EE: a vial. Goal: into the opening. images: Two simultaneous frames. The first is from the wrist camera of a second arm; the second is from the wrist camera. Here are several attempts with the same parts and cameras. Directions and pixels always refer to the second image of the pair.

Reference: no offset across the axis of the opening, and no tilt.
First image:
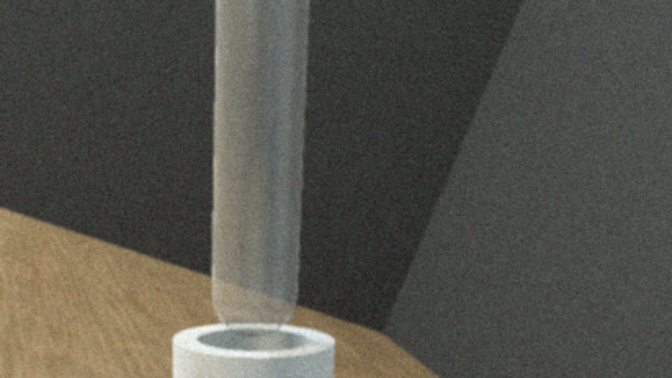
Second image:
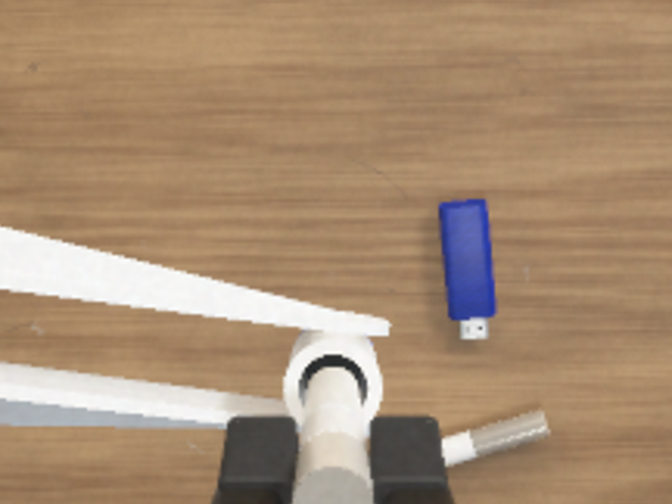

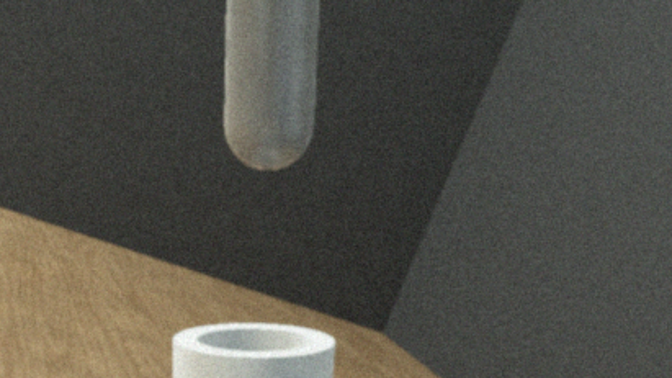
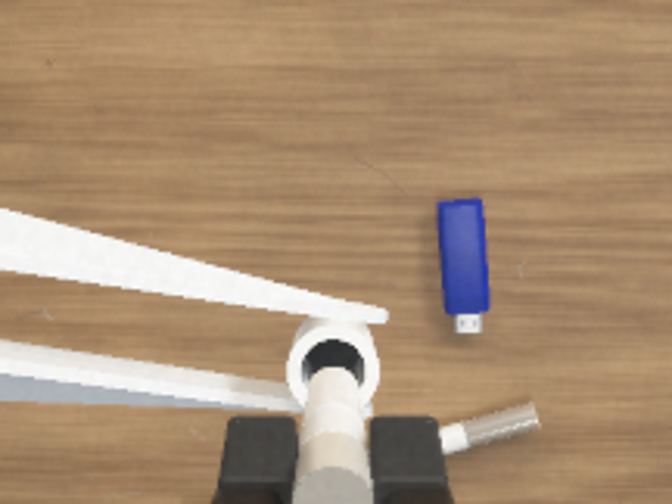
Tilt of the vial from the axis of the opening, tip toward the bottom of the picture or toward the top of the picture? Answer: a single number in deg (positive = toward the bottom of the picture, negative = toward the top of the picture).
0
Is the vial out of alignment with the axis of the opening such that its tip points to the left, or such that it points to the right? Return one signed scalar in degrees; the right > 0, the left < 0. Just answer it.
0
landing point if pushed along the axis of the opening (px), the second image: [333, 376]

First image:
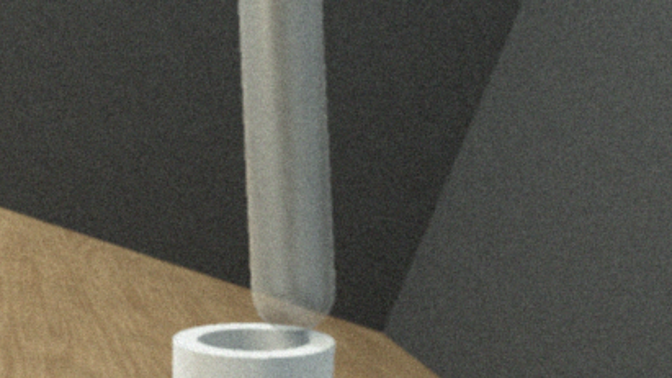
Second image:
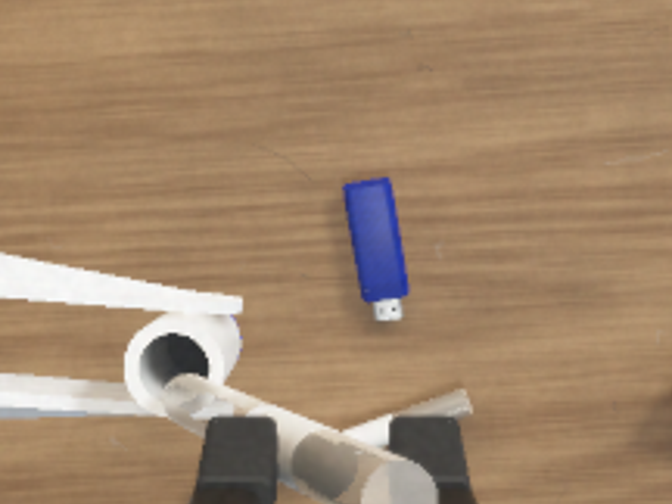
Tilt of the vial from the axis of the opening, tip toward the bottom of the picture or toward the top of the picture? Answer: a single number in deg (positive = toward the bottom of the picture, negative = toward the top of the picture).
+1
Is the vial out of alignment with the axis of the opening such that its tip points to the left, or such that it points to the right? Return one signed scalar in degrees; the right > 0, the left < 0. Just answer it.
-20
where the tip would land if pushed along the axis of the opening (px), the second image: [182, 396]

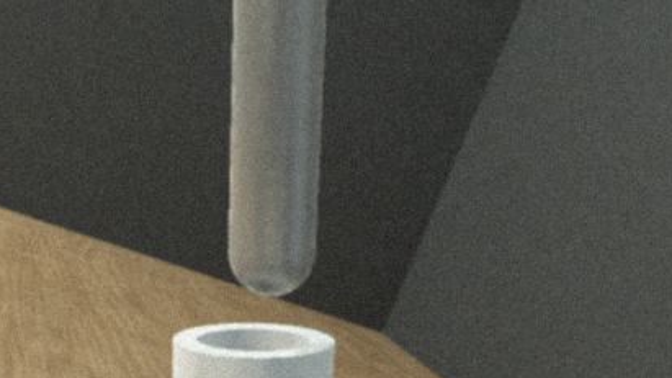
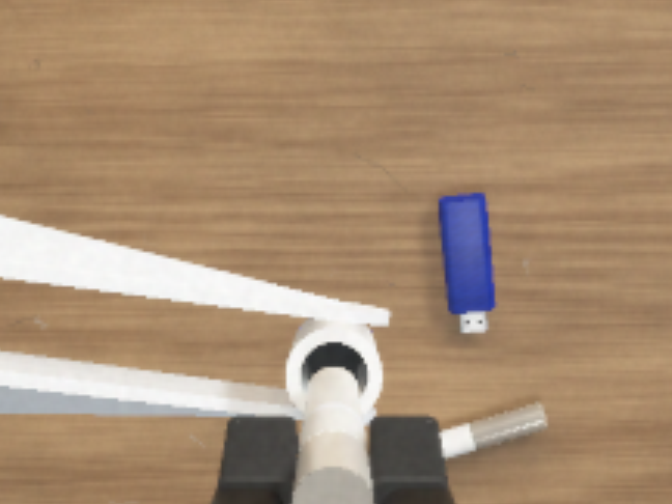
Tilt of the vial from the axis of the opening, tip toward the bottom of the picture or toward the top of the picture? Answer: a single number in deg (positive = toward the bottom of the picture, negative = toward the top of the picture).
0
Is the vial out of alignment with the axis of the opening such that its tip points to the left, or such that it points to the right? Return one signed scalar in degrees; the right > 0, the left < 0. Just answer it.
0
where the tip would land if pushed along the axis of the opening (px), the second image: [333, 385]

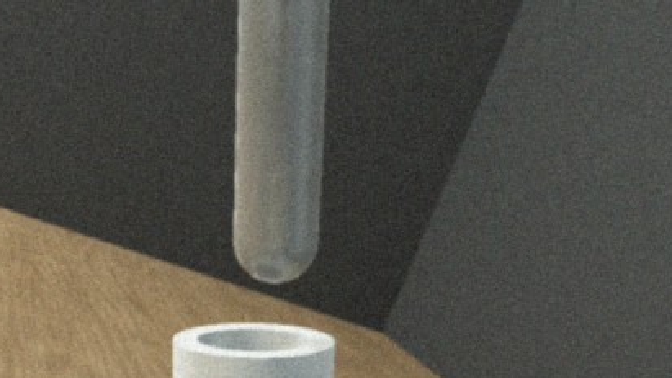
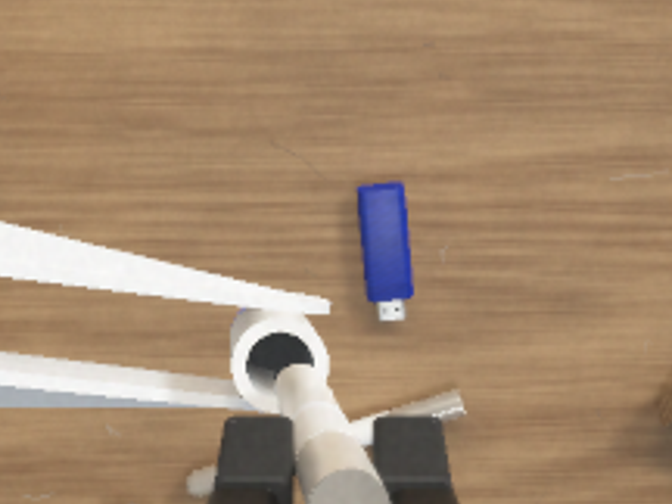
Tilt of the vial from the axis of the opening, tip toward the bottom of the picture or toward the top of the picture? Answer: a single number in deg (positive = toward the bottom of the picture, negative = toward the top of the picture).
0
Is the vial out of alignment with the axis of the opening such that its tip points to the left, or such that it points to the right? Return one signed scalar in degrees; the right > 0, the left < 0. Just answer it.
0
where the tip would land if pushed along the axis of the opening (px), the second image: [296, 381]
